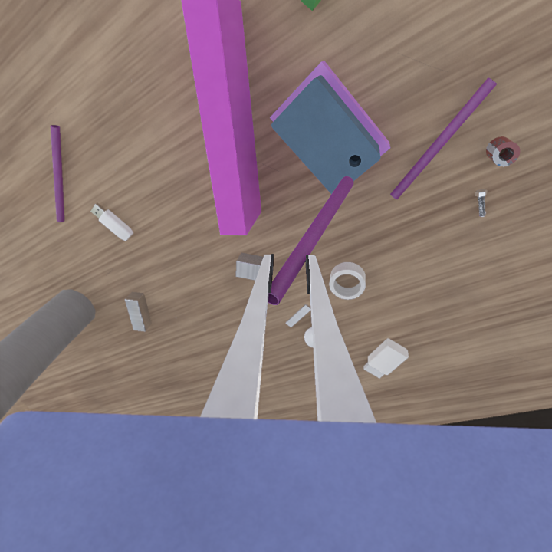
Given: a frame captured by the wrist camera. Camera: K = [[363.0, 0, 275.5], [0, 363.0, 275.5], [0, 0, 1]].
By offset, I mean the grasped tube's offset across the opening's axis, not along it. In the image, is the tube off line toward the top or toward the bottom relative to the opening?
Toward the bottom
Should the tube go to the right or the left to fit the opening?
It should go to the right.
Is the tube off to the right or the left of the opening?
It's off to the left.
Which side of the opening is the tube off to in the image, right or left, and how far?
Left, 3.1 mm
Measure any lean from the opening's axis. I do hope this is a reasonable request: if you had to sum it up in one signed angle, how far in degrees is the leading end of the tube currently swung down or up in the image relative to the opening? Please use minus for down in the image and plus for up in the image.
+13°
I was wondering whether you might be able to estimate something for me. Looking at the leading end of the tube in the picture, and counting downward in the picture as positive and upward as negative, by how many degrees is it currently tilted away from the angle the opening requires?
-13°
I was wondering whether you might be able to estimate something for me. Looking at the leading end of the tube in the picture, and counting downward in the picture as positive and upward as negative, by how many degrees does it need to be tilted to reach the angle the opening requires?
+13°
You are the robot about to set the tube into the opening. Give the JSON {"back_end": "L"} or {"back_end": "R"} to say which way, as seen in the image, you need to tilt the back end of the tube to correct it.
{"back_end": "R"}
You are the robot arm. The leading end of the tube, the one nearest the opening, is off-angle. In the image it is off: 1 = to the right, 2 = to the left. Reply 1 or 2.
1
